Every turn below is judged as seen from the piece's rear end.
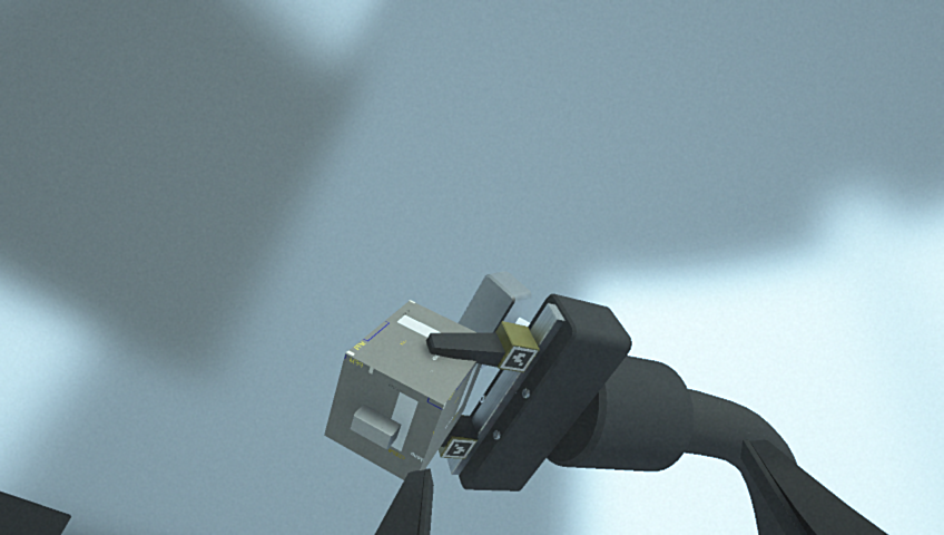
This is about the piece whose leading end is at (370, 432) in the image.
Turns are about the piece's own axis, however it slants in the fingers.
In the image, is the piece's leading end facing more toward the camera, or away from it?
Toward

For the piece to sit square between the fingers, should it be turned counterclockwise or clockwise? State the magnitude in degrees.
Counterclockwise, 9°
